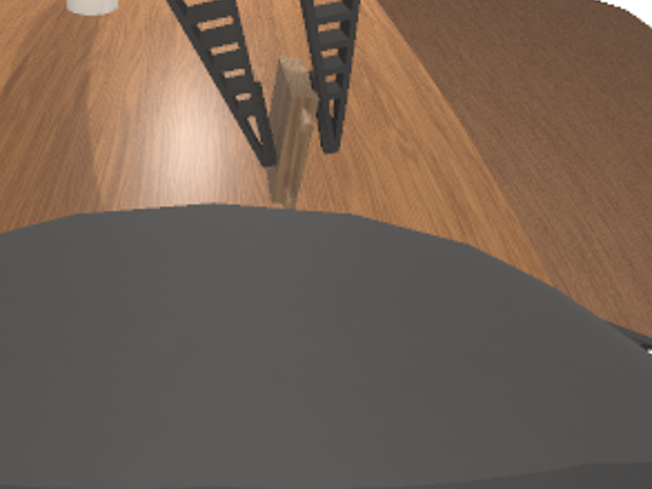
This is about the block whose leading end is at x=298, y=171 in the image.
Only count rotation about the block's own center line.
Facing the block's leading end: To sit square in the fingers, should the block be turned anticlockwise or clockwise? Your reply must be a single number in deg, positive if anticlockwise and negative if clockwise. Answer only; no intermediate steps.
19
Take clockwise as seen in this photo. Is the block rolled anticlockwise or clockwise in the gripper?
clockwise
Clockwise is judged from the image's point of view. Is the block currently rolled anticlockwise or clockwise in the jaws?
clockwise
